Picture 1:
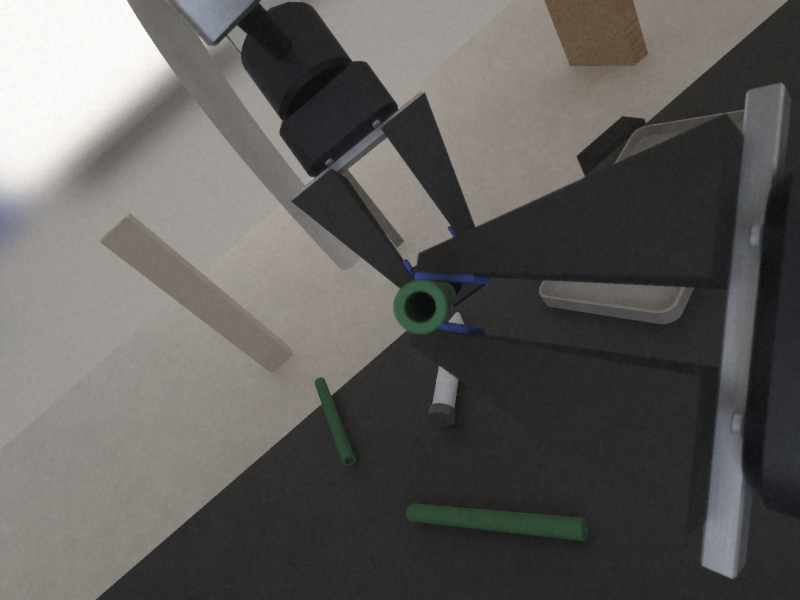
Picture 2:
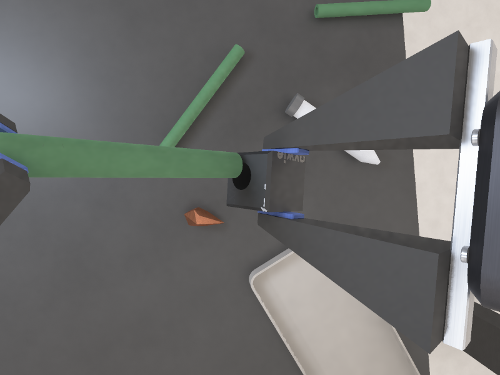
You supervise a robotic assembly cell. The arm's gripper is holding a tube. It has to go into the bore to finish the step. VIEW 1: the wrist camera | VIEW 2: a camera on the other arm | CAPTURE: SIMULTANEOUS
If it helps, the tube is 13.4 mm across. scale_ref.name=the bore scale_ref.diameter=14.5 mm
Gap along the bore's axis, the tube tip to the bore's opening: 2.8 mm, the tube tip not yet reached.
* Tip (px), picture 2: (233, 165)
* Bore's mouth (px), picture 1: (448, 283)
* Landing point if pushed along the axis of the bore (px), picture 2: (237, 165)
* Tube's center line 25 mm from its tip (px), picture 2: (193, 163)
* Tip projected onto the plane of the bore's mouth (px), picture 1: (443, 294)
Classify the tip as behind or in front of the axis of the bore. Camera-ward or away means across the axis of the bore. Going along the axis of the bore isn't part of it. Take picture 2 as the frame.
Behind
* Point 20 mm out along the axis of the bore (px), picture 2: (210, 173)
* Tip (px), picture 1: (443, 294)
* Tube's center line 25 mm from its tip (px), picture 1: (441, 295)
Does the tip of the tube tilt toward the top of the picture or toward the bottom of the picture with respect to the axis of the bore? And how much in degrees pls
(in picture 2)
3° up
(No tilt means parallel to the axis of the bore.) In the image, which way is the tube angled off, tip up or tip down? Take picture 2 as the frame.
Tip up
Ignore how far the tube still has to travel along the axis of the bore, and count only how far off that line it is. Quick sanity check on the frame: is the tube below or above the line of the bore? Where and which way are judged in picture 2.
Above
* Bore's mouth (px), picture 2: (241, 176)
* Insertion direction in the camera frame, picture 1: [0.18, -0.07, 0.98]
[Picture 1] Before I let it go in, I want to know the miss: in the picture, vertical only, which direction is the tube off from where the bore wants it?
Down
